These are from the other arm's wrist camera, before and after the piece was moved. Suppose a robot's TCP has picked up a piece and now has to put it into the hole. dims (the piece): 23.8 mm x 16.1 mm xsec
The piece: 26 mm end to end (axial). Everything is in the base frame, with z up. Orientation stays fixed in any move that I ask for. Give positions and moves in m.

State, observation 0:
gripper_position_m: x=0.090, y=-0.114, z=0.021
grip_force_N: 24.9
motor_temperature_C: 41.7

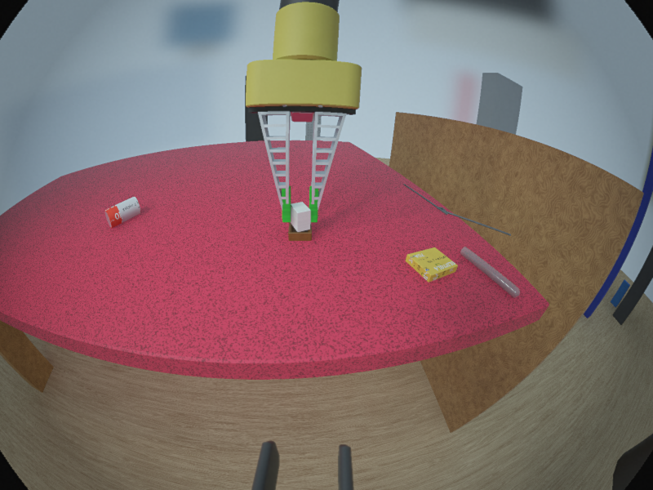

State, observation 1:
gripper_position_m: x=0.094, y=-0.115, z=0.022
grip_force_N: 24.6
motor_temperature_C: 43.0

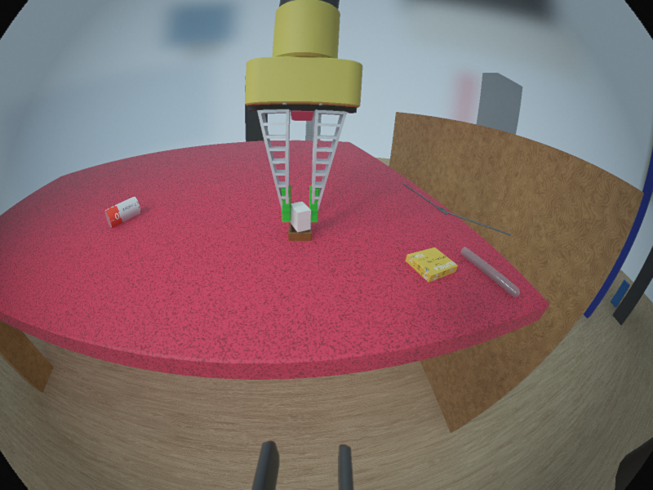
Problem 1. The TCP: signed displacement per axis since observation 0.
x=0.004, y=-0.001, z=0.001

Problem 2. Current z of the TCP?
0.022

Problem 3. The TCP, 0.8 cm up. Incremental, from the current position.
x=0.000, y=0.000, z=0.008
